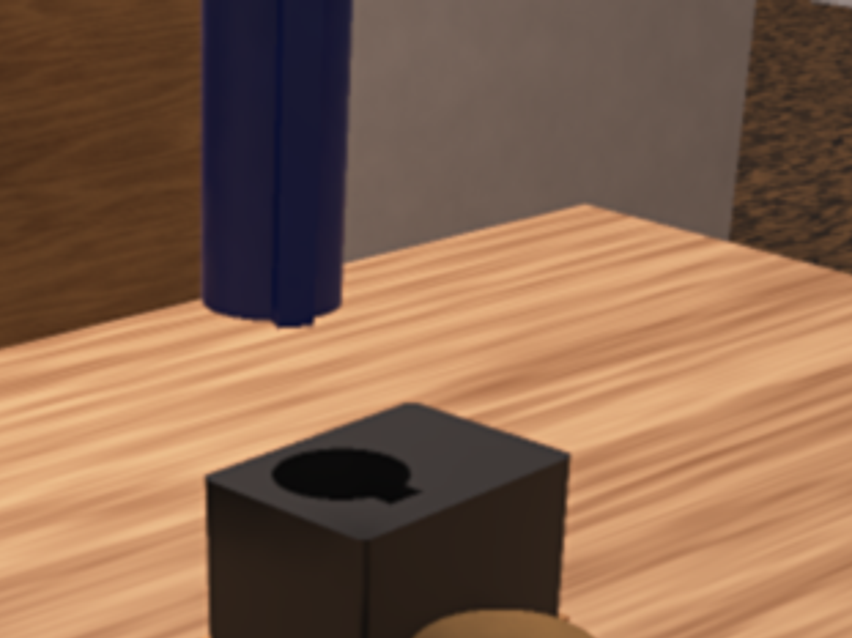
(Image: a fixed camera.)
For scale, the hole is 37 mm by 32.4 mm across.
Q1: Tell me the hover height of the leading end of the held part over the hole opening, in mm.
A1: 47.9
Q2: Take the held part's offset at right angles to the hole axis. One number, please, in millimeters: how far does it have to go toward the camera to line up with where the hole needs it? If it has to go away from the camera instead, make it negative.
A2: -25.1 mm
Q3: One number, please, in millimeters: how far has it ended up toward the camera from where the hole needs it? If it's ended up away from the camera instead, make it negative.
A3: +25.1 mm
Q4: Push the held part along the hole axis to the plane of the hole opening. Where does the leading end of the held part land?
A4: x=273, y=517
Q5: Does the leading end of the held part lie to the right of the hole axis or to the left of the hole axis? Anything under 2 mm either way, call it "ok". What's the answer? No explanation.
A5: left
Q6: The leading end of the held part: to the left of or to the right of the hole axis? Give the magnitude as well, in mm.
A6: 15.2 mm left
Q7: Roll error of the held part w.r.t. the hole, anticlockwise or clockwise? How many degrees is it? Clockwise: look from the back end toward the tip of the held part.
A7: 29° clockwise
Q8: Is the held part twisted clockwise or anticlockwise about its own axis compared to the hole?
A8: clockwise
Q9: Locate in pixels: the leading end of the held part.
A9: x=272, y=301
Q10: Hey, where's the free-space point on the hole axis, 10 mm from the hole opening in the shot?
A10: x=341, y=432
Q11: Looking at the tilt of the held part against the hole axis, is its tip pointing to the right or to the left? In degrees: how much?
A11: 2° left
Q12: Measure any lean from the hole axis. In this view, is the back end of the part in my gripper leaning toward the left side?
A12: No
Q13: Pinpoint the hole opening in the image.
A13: x=341, y=473
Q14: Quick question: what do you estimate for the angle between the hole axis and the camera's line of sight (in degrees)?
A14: 68
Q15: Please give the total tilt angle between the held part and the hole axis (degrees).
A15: 2
